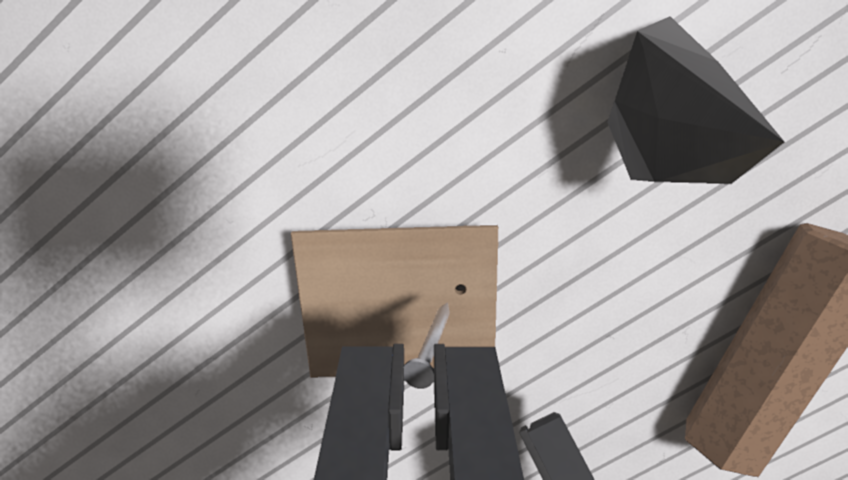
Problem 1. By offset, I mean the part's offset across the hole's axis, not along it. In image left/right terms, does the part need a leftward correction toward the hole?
No
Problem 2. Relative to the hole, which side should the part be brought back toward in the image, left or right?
Right
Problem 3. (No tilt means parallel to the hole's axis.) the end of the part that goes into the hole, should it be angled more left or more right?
left
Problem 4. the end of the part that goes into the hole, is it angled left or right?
right
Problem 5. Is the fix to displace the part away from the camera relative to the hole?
Yes
